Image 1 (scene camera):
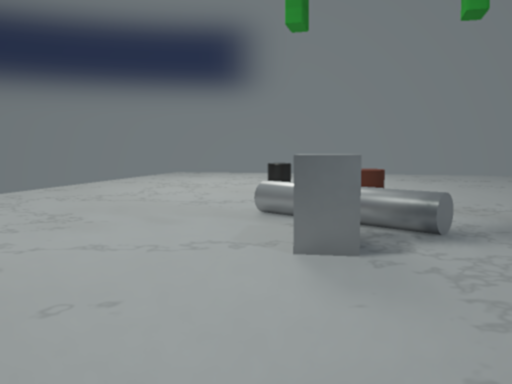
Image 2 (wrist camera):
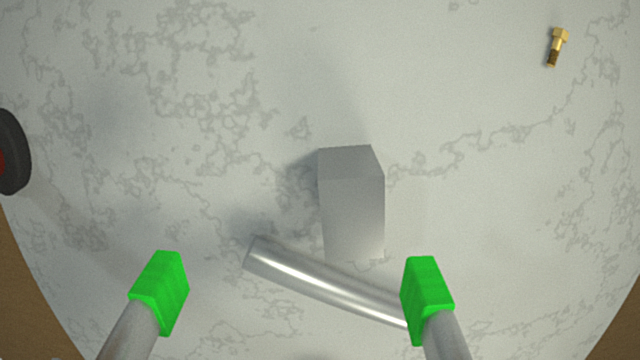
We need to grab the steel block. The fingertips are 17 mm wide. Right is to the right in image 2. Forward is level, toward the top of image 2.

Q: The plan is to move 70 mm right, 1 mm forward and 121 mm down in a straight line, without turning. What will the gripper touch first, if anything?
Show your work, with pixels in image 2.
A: Path of the gripper's tip: (290, 278) to (406, 158)
Height above the table: 126 mm to 5 mm
After 98 mm, a finger hits the steel block at (318, 170).
Answer: The steel block
